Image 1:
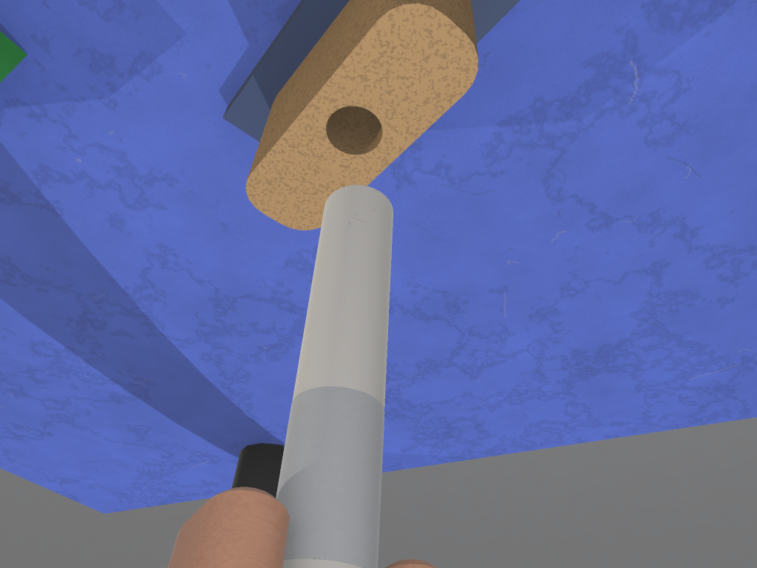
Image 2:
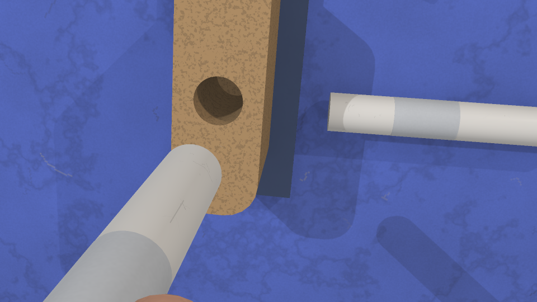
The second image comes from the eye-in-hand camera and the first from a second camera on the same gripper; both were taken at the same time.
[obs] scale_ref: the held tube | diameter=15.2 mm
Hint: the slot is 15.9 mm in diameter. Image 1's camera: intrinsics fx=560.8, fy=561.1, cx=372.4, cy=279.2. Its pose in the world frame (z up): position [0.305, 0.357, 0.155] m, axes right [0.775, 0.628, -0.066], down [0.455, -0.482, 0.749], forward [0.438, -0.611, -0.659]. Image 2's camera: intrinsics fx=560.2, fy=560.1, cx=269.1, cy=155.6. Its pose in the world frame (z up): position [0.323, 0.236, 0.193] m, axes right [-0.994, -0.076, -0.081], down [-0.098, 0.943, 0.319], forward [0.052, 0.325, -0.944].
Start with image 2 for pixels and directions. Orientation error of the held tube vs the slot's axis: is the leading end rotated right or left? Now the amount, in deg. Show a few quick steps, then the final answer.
Leading end at (192, 171)
50 mm back along its center line: (126, 273)
If it were straight, that would be at (130, 273)
The difference has a component of 4.1 px left
At about 5.8 px/mm, that's 4.1 / 5.8 = 0.7 mm
Its rear end leans asin(0.7 / 50) = 1° that way, so its leading end points right
=> right, 1 deg

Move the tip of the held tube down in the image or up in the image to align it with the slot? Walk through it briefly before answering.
Leading end at (192, 171), slot at (218, 101)
Gap along the axis ≈ 40.6 mm
Pushed straight in, it lands at (219, 128)
Its miss has a component of 26.8 px down in the image
Scale that way ≈ 3.05 px/mm
Offset = 26.8 / 3.05 = 8.8 mm
=> up

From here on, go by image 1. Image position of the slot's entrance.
(354, 131)

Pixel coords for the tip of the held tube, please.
(359, 209)

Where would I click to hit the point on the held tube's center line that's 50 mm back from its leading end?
(337, 415)

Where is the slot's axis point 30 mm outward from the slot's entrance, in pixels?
(343, 202)

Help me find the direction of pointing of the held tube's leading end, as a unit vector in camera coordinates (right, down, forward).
[0.05, -0.75, 0.65]

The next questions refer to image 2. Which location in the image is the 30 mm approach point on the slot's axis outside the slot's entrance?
(199, 126)

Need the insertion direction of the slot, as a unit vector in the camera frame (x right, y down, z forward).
[0.08, -0.32, 0.94]

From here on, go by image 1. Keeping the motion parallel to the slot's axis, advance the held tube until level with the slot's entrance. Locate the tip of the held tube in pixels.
(371, 108)

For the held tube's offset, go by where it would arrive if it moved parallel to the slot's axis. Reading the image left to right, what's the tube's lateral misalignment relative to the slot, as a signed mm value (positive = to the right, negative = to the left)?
+3.8 mm
